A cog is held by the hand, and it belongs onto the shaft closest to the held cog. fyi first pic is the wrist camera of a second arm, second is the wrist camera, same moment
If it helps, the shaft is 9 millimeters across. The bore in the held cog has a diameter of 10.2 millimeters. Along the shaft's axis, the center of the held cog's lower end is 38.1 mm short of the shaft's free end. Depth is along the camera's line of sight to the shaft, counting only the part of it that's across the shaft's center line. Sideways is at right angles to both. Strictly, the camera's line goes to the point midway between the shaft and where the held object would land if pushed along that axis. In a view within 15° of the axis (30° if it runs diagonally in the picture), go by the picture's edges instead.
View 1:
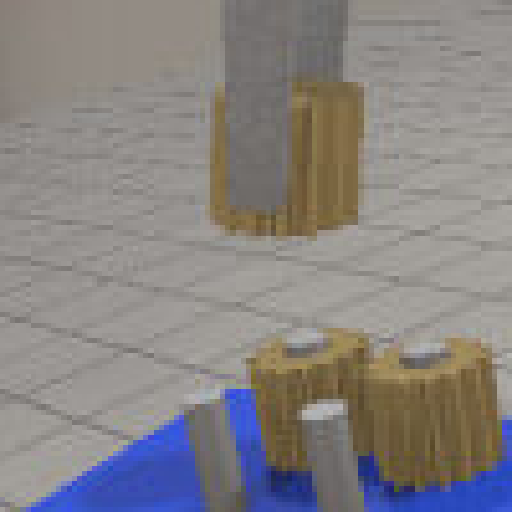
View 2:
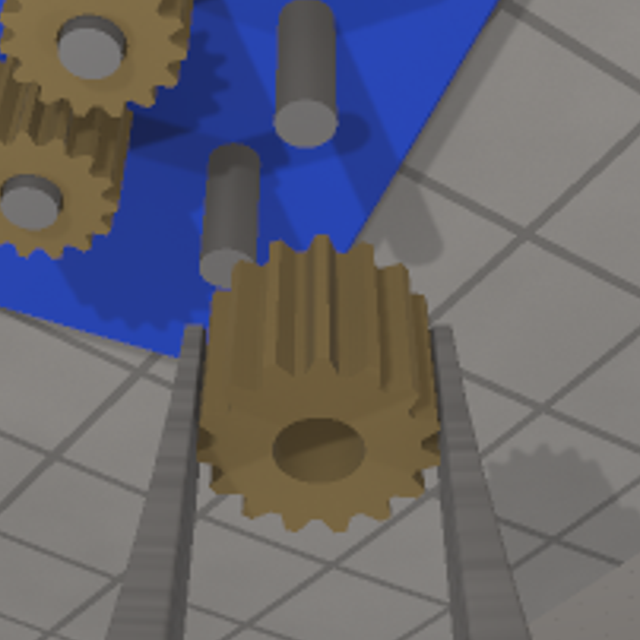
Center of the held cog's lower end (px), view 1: [285, 216]
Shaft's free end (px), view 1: [323, 410]
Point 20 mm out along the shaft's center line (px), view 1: [305, 308]
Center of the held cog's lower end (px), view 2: [318, 323]
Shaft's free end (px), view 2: [305, 124]
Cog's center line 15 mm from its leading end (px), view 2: [318, 404]
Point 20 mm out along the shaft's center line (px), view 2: [305, 221]
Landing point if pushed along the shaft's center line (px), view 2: [318, 125]
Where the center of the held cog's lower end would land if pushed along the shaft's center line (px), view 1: [319, 413]
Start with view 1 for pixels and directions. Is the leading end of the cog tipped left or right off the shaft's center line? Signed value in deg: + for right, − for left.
-9
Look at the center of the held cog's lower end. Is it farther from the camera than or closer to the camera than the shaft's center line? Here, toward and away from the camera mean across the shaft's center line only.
Closer
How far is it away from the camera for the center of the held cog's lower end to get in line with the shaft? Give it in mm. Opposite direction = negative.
1.6
